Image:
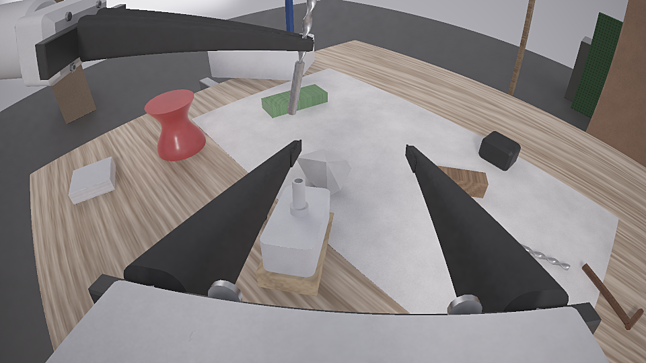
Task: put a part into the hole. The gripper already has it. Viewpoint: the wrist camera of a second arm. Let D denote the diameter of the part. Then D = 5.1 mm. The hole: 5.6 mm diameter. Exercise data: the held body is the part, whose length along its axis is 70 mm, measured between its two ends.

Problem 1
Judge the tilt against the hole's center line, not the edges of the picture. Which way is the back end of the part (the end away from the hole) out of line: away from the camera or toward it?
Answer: Toward it
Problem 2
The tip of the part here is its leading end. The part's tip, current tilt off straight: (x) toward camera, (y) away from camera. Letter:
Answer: y
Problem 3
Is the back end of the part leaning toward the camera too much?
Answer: Yes
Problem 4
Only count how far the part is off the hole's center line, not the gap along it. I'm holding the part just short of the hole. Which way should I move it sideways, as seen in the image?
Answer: Right.
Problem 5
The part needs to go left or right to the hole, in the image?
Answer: Right
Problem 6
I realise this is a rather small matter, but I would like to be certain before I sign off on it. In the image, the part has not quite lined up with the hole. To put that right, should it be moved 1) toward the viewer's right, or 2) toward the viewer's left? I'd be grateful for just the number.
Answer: 1
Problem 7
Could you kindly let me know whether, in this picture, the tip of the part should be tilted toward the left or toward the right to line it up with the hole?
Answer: The tip should be tilted toward the right.
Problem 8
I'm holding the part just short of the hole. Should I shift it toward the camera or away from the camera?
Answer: I should shift it toward the camera.
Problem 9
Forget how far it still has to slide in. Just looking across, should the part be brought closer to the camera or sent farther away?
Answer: closer
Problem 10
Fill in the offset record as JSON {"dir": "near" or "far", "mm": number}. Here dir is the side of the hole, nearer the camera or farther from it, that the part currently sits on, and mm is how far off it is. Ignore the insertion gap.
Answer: {"dir": "far", "mm": 3}
